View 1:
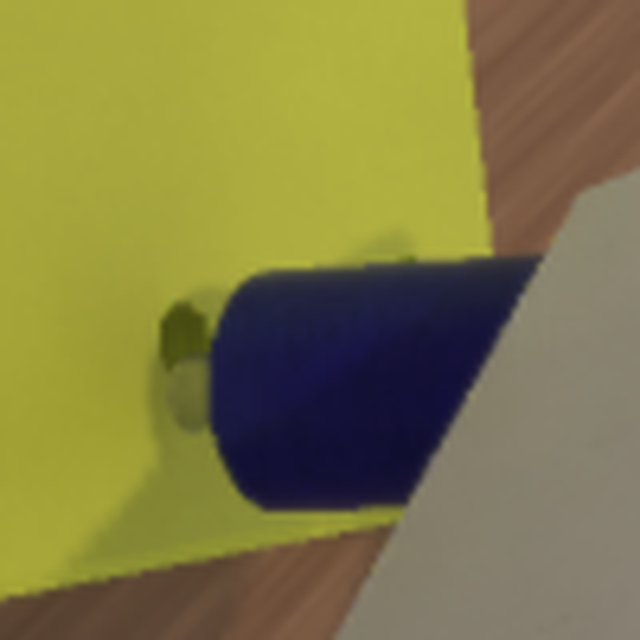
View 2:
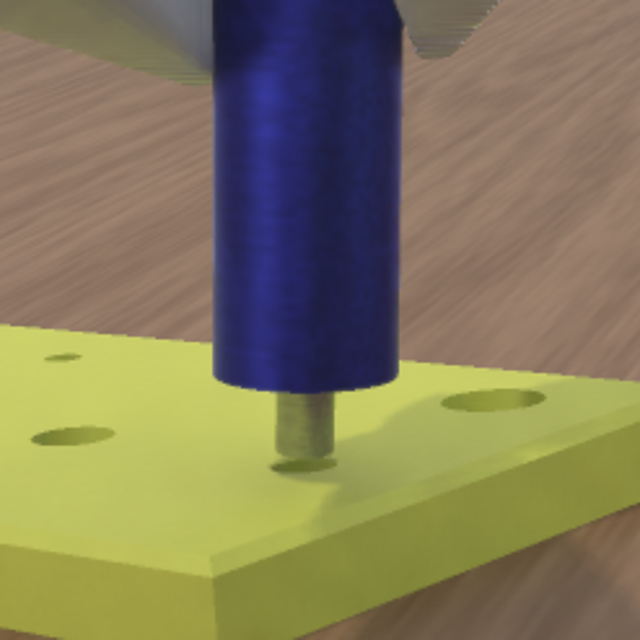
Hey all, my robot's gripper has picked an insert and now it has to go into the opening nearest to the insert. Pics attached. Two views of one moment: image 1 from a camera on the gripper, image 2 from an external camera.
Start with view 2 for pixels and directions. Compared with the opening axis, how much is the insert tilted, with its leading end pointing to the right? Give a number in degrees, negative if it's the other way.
-3.9

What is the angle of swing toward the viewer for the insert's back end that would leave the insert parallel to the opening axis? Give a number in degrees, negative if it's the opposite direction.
-0.1

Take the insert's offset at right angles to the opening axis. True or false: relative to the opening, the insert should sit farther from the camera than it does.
True

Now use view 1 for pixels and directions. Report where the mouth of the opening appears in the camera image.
x=187, y=345

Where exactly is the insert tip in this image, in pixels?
x=188, y=395

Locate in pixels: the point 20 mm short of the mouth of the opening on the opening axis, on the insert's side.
x=531, y=304

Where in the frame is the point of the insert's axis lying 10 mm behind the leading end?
x=364, y=387

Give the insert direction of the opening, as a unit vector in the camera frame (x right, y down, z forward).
[-0.89, 0.11, 0.45]

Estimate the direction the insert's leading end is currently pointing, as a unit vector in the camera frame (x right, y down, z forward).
[-0.91, 0.05, 0.41]

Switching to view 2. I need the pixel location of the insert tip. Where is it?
x=304, y=451

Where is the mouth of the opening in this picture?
x=303, y=464

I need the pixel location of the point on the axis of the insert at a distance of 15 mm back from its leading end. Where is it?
x=306, y=218

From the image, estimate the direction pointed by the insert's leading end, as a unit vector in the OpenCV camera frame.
[0.02, 0.97, 0.25]

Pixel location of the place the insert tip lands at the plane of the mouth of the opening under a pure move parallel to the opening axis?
x=306, y=477

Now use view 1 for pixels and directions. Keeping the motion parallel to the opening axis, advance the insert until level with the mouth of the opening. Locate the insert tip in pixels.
x=160, y=398
